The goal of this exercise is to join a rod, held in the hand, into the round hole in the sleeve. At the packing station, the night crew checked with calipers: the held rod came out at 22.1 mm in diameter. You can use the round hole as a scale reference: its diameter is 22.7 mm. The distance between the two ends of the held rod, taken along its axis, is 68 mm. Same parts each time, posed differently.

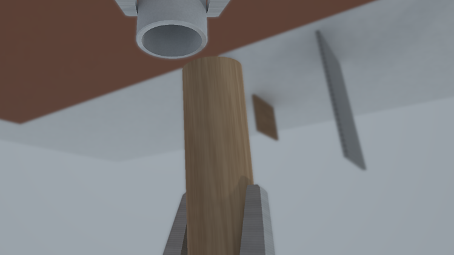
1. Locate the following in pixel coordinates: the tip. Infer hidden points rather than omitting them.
x=211, y=69

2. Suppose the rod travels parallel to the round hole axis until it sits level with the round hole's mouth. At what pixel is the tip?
x=210, y=45

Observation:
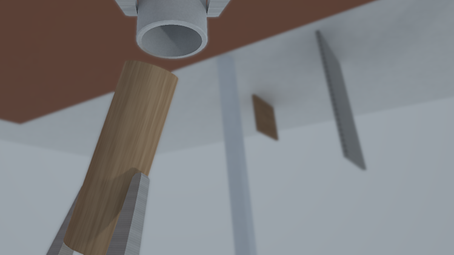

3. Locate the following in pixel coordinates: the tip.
x=151, y=71

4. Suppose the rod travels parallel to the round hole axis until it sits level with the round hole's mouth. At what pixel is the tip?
x=152, y=55

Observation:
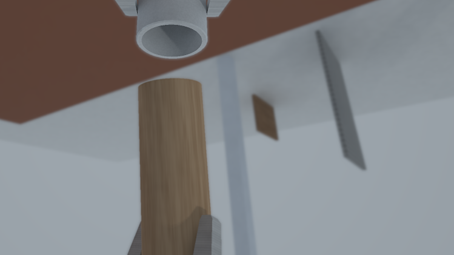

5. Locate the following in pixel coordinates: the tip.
x=169, y=87

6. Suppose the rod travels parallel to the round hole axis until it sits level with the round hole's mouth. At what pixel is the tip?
x=170, y=38

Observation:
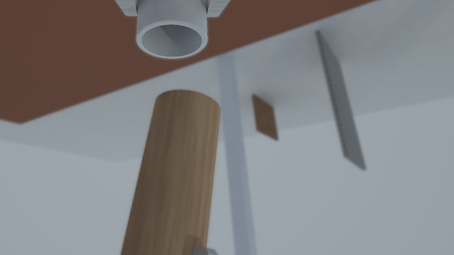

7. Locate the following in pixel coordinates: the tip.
x=187, y=107

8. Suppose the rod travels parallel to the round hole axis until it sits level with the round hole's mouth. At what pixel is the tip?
x=186, y=36

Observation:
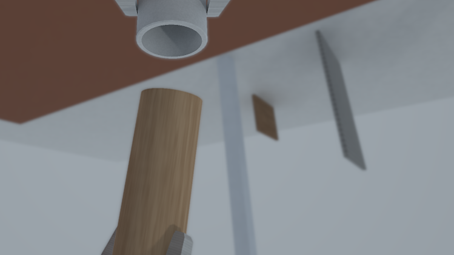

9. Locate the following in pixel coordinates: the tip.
x=171, y=97

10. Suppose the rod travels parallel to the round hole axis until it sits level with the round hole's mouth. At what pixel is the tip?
x=172, y=44

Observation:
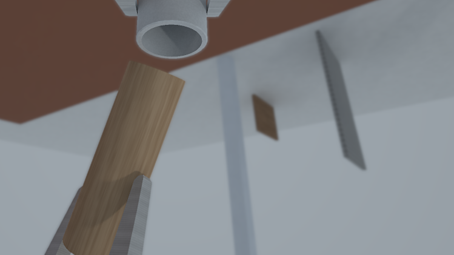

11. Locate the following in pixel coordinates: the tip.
x=157, y=71

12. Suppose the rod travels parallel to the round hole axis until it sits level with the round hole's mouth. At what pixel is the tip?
x=158, y=45

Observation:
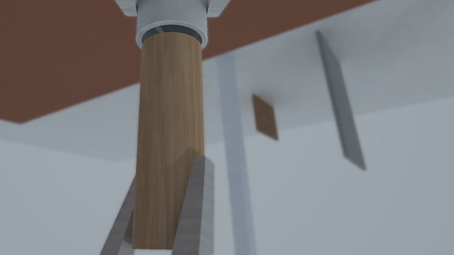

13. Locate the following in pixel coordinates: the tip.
x=171, y=48

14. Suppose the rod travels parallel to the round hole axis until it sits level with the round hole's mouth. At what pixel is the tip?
x=171, y=41

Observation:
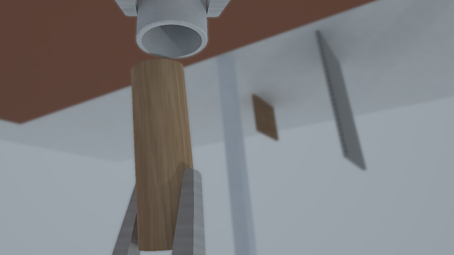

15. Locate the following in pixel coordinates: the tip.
x=157, y=70

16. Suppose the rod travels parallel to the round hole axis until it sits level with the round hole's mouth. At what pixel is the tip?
x=157, y=63
